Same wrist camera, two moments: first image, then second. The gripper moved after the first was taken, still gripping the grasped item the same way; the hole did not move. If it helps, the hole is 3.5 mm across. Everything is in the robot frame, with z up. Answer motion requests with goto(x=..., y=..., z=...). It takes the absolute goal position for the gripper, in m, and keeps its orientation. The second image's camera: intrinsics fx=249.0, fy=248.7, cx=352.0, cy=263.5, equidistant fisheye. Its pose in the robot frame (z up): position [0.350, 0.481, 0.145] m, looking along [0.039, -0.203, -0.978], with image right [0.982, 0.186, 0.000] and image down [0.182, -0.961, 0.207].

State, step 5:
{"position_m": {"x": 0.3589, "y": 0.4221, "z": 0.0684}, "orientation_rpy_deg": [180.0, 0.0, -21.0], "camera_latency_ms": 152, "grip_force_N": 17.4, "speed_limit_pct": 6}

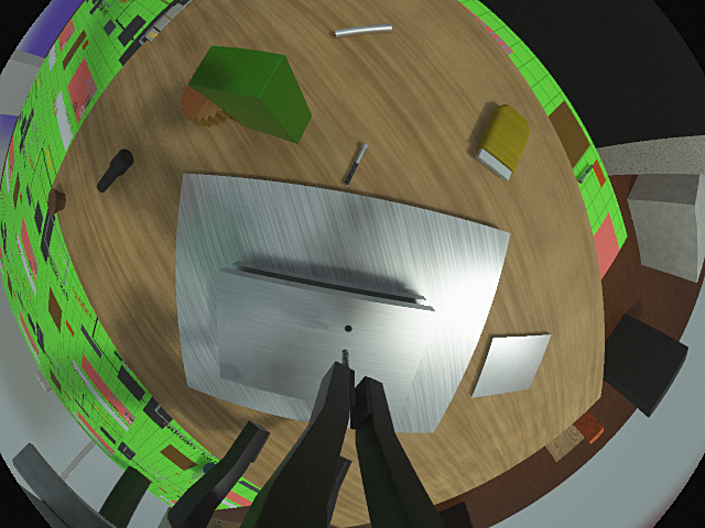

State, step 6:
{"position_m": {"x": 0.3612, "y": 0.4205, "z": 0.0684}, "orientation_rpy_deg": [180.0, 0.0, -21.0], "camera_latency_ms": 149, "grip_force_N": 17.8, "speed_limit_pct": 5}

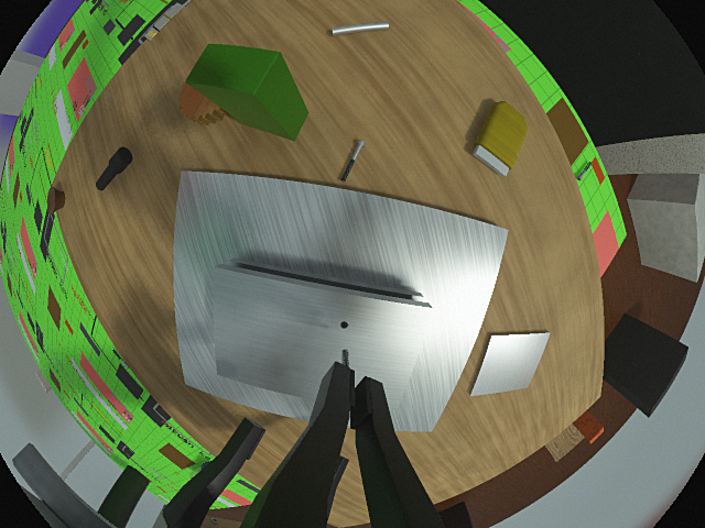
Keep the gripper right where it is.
goto(x=0.3612, y=0.4205, z=0.0684)

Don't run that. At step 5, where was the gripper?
{"x": 0.3589, "y": 0.4221, "z": 0.0684}

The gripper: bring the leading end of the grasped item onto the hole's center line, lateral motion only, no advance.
goto(x=0.3592, y=0.4271, z=0.0684)
